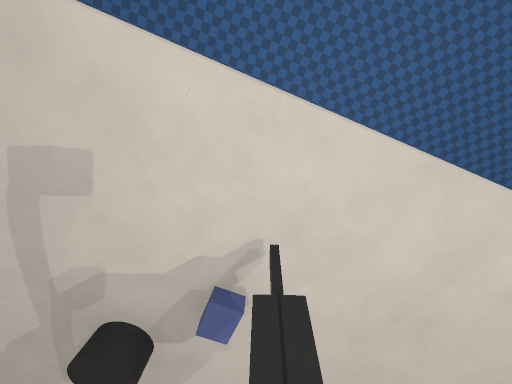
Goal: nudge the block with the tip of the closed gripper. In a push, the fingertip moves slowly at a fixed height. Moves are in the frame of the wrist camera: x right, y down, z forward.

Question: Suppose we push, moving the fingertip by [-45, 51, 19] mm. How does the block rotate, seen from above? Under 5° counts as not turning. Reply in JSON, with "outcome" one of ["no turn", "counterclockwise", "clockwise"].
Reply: {"outcome": "counterclockwise"}

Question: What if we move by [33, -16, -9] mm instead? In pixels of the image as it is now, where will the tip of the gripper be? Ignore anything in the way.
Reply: [320, 233]

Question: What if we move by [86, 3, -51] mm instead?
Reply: [456, 289]
